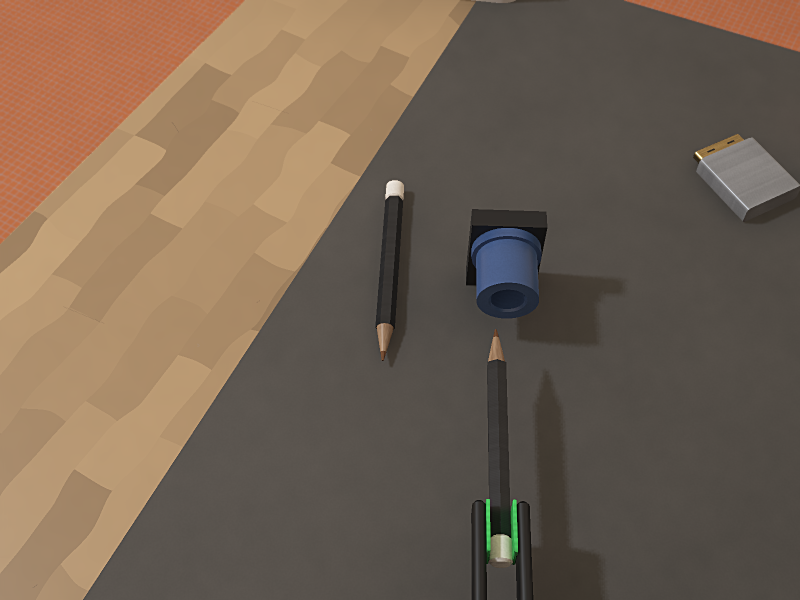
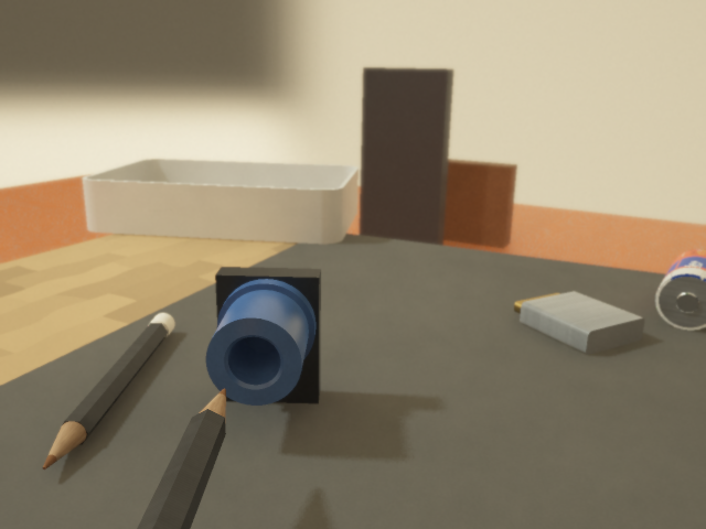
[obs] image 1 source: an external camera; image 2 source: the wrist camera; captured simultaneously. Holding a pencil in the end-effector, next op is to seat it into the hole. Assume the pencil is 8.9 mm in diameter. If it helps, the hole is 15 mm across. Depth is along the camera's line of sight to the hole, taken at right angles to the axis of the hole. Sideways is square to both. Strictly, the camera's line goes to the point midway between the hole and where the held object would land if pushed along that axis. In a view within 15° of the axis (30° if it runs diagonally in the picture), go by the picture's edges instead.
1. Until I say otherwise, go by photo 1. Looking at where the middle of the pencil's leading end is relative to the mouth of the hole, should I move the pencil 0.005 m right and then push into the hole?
Yes. It's already straight, so go ahead.
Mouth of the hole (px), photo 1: (507, 301)
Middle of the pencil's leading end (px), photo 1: (495, 329)
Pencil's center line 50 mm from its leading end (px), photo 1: (498, 434)
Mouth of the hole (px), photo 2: (253, 362)
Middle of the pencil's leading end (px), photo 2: (224, 390)
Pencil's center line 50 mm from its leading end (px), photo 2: (168, 518)
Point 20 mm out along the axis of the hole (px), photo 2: (240, 397)
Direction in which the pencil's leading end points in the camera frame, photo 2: [0.02, -0.29, 0.96]
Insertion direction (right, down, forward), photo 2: [0.02, -0.29, 0.96]
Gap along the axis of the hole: 0.014 m
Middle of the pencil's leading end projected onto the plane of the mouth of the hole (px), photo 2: (235, 365)
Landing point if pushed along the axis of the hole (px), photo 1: (495, 302)
